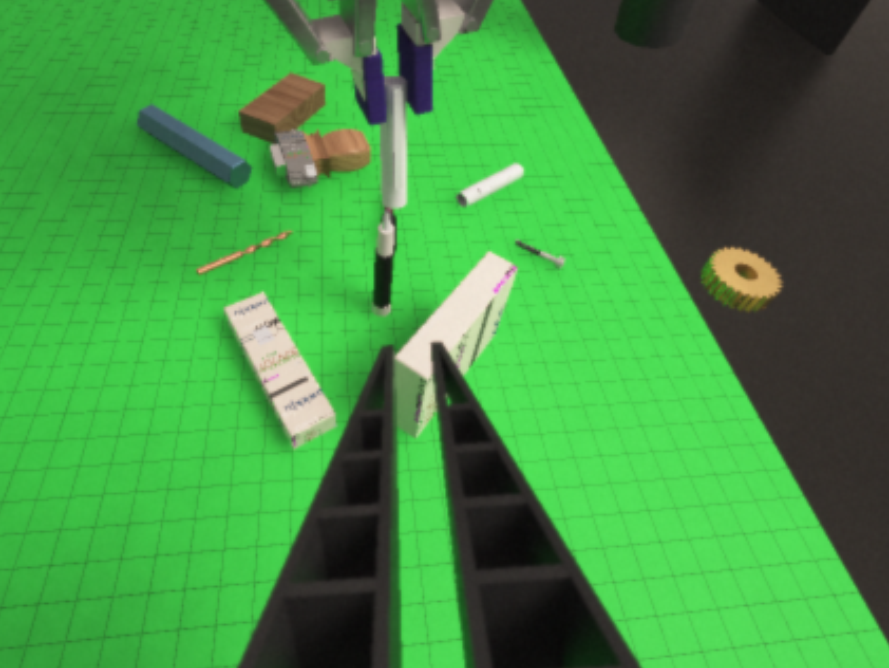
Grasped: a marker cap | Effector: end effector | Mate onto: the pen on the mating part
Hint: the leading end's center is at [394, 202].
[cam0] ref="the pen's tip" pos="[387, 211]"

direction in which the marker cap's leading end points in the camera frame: [0.00, 0.77, 0.63]
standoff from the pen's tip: 5.0 mm
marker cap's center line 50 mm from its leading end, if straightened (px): [401, 105]
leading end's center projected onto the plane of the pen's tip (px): [393, 210]

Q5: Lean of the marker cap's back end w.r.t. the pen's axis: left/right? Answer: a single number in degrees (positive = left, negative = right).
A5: +4

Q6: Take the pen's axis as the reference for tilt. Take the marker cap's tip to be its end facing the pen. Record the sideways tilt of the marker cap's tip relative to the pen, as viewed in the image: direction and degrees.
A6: Right, 4°

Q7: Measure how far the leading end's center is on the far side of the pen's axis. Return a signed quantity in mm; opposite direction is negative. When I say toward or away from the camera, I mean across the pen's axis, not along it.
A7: +1.1

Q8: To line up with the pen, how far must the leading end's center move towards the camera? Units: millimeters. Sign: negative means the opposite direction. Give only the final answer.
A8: +1.1

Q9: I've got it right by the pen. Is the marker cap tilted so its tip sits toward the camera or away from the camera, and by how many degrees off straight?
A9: Tip toward the camera, 10°

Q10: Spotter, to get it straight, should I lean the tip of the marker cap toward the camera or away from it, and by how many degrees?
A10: Away from the camera, 10°

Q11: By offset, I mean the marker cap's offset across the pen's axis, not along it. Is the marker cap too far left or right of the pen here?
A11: right

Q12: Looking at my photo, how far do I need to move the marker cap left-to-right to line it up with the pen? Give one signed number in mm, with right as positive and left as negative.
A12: -3.1 mm
